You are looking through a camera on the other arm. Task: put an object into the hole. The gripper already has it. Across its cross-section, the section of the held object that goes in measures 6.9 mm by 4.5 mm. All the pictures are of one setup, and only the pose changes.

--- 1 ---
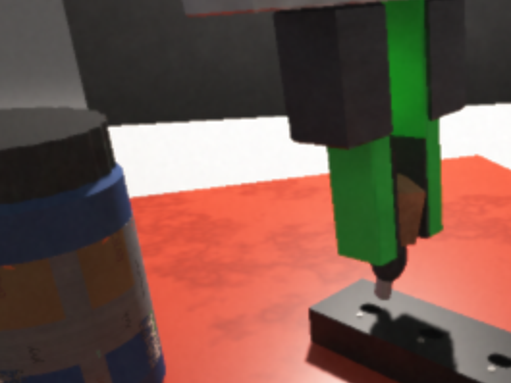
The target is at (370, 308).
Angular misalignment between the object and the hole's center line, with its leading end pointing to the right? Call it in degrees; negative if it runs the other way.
-8
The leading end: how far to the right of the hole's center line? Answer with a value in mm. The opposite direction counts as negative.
+3.9
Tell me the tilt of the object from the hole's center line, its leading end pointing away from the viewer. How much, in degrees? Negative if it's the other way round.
+3
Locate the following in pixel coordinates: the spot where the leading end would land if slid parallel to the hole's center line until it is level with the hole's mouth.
(382, 306)

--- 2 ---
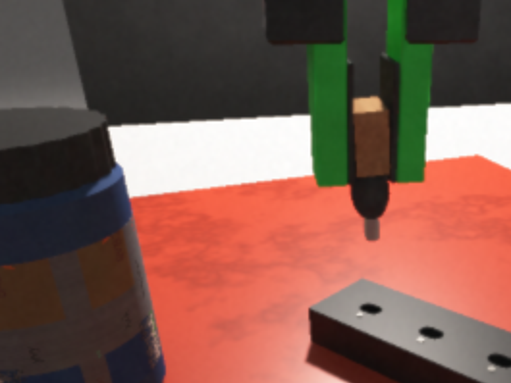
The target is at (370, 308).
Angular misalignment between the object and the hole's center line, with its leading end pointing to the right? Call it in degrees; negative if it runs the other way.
+2
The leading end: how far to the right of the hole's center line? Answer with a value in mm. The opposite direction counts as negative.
+0.6
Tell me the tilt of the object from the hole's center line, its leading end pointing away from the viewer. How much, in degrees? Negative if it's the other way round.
+4
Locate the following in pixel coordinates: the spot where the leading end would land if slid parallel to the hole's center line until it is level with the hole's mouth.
(372, 315)

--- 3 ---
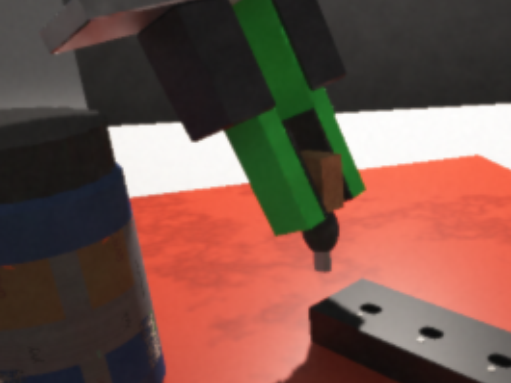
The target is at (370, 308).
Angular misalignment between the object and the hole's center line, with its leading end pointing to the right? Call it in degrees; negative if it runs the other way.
+1
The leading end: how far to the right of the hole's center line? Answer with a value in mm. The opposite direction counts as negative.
-16.1
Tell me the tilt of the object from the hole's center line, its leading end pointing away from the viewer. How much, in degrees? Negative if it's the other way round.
-4
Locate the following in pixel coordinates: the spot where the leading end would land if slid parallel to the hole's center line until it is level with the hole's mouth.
(324, 291)

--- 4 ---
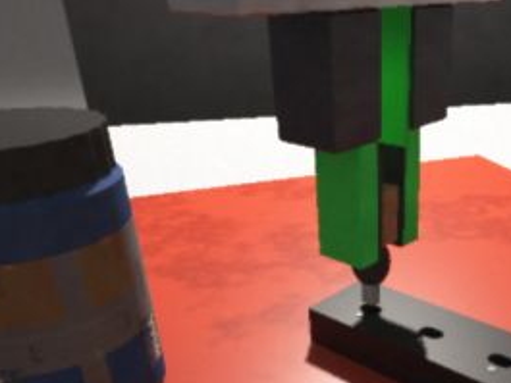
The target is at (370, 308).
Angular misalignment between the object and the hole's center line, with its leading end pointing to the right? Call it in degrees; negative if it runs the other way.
0
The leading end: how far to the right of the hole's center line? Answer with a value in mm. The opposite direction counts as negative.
0.0
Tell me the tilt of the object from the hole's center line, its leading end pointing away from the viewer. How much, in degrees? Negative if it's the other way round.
0
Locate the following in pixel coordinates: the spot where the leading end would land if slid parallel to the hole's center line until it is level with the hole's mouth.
(370, 308)

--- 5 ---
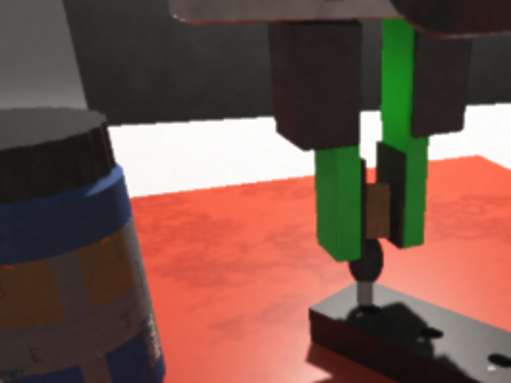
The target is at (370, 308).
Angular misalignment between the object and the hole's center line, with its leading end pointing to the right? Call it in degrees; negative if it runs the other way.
-2
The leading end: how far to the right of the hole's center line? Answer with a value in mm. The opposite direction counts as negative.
-2.0
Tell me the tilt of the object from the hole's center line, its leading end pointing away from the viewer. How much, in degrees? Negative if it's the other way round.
-18
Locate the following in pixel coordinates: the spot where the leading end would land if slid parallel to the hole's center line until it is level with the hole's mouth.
(365, 306)

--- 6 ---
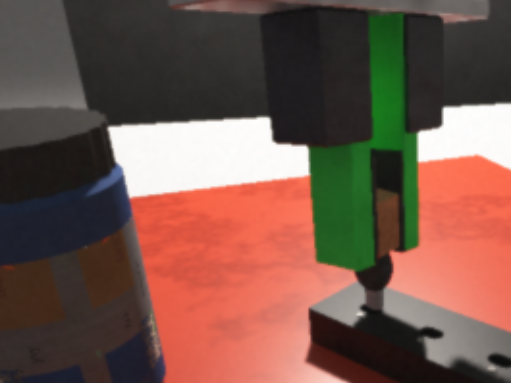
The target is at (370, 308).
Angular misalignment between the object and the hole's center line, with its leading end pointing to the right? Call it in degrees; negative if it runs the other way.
+2
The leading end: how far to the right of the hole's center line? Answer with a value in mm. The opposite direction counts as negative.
+1.3
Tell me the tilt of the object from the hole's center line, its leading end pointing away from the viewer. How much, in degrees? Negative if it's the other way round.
+3
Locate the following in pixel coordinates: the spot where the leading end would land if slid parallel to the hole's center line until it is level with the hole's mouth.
(374, 307)
